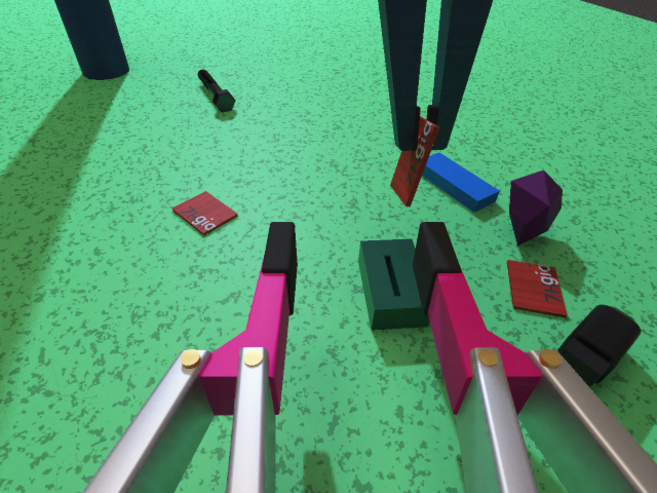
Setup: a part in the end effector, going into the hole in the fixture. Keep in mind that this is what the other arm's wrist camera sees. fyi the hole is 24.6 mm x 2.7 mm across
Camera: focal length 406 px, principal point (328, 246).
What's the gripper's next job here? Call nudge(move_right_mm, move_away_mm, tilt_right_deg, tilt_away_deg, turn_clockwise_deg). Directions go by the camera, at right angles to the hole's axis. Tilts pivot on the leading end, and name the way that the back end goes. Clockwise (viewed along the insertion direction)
nudge(3.5, -10.9, -9, -20, 0)
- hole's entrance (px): (392, 274)
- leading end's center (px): (399, 196)
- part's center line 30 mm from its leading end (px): (424, 125)
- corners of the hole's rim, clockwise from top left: (384, 256), (390, 256), (400, 295), (395, 295)
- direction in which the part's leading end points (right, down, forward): [-0.25, 0.87, 0.43]
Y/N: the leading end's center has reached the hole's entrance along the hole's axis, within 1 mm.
no
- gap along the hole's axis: 37 mm
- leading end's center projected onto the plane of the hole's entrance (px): (388, 257)
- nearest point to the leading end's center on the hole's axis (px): (404, 213)
